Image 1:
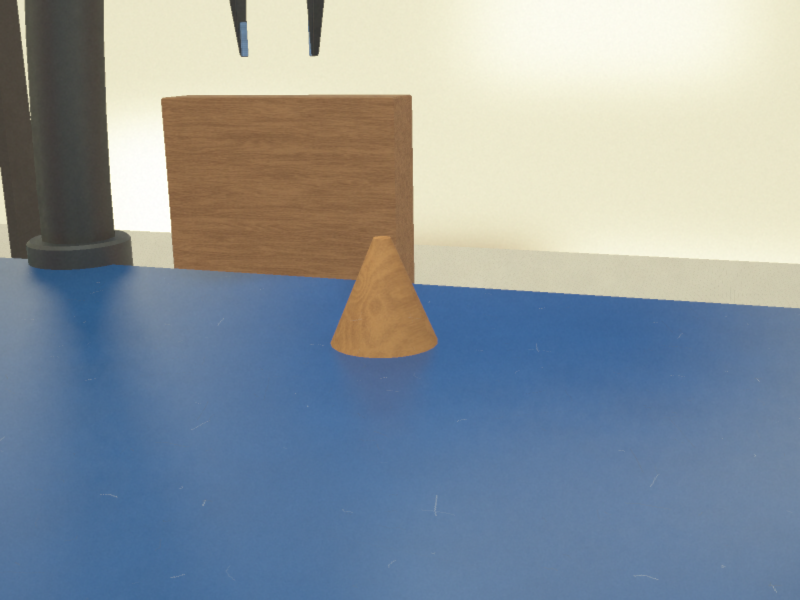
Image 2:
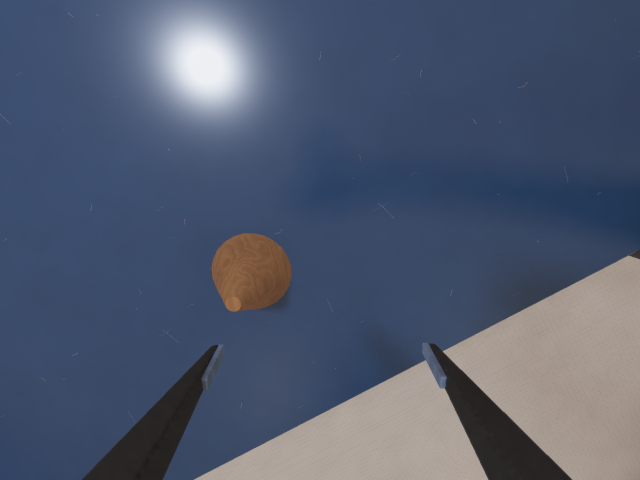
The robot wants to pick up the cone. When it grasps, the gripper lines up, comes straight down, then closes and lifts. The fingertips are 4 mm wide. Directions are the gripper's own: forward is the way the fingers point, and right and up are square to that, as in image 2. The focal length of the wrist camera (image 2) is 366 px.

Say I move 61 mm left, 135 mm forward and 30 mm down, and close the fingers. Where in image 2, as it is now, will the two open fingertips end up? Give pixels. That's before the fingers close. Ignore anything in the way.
(193, 290) and (289, 289)

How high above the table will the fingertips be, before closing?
41 mm

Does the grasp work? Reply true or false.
true

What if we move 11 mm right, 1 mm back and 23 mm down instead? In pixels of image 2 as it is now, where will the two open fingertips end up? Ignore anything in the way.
(258, 406) and (449, 404)

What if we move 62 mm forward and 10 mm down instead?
(256, 303) and (390, 302)

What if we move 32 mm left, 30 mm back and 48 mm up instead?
(53, 243) and (336, 240)

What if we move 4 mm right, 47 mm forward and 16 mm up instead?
(256, 266) and (407, 265)

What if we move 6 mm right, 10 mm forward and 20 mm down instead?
(249, 381) and (427, 379)

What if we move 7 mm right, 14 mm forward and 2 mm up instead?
(250, 326) and (430, 324)

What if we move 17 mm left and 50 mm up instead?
(163, 215) and (379, 212)

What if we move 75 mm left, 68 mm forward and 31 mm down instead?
(127, 336) and (254, 335)
